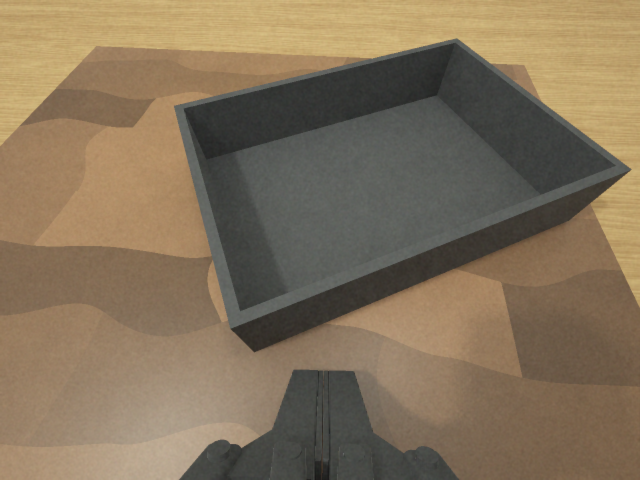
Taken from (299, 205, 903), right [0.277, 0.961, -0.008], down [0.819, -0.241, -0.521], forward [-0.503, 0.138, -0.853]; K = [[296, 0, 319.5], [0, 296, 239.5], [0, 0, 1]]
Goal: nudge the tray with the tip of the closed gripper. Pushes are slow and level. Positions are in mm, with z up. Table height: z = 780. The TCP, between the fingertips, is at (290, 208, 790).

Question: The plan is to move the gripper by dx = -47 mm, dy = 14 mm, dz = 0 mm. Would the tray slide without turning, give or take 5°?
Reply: No
